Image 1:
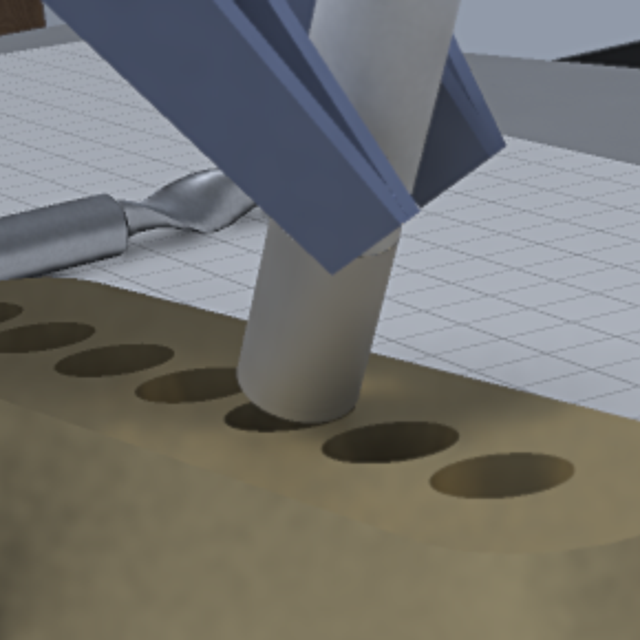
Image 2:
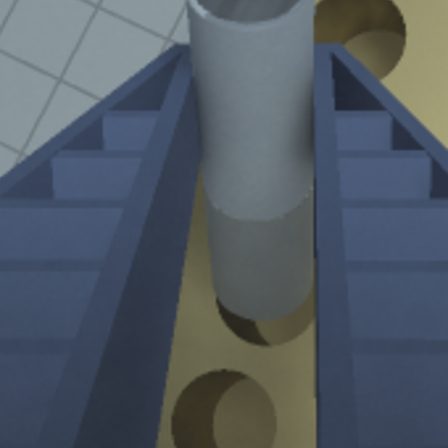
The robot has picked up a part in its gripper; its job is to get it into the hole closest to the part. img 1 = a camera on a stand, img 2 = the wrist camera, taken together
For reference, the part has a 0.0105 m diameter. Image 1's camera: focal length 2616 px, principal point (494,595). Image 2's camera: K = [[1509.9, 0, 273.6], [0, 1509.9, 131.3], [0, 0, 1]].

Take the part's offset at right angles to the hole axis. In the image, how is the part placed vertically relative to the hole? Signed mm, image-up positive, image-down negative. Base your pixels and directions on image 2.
+1 mm

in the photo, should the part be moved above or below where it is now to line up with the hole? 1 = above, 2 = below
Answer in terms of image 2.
2

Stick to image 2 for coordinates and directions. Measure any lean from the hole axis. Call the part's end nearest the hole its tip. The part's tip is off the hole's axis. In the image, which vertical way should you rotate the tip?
Up

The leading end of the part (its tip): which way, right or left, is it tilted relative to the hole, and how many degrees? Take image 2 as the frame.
Left, 9°

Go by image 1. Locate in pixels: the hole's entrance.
(289,412)

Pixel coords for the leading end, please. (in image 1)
(297,385)

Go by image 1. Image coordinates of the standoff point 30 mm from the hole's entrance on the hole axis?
(247,57)

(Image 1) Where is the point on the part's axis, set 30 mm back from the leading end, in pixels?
(368,88)

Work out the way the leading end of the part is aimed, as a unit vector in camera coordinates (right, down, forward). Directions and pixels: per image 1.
[-0.23, 0.71, 0.67]

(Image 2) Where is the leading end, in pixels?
(262,279)

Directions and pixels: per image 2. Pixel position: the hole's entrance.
(268,292)

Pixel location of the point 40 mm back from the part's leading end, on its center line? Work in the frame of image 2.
(250,13)

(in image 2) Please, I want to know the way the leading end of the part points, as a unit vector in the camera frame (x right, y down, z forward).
[0.02, 0.63, 0.78]

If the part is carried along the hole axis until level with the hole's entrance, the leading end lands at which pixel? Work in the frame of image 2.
(267,281)

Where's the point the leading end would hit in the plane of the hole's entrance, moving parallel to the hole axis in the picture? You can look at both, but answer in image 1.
(300,412)

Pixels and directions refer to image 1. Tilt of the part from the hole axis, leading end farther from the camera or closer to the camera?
Farther
